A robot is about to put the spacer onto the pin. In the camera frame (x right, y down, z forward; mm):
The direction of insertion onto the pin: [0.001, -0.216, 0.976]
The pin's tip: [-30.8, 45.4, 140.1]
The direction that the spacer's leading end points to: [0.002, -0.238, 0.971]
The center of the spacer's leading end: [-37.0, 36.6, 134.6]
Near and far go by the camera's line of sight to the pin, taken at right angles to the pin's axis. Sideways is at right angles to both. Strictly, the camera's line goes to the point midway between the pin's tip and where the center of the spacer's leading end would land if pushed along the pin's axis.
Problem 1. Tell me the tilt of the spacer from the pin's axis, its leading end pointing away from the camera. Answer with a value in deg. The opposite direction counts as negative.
-1
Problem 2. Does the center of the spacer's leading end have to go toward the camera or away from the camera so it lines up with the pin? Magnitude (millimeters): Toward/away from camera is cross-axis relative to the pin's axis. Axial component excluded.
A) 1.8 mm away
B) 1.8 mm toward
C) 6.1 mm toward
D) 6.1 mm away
D
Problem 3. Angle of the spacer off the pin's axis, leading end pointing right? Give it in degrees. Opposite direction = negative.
-1
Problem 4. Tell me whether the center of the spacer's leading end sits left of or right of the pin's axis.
Left
